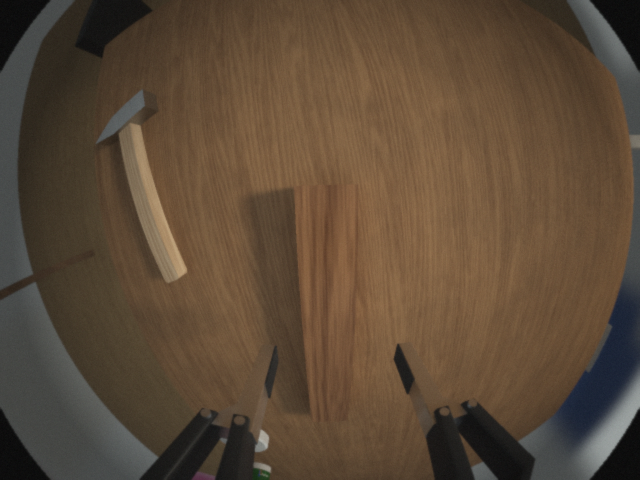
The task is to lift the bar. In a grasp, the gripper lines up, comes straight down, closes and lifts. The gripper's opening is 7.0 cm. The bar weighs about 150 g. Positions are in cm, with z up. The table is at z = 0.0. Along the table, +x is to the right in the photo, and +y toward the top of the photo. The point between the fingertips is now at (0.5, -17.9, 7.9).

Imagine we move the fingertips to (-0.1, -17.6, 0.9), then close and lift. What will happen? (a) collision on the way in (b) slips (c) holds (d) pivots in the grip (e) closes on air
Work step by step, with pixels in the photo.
Open fingertips: (284, 295) and (366, 295)
Their height above the table: 0.9 cm
Way in: clear.
The fingers overlap it by 1.2 cm from their tips.
Width at the pads: 4.4 cm
Once gripped, the pads press on it head-on.
Weight: about 150 g
Center of mass: (328, 338), 4.5 cm horizontally from the middle of where it's gripped
The pads can hold that.
Answer: c
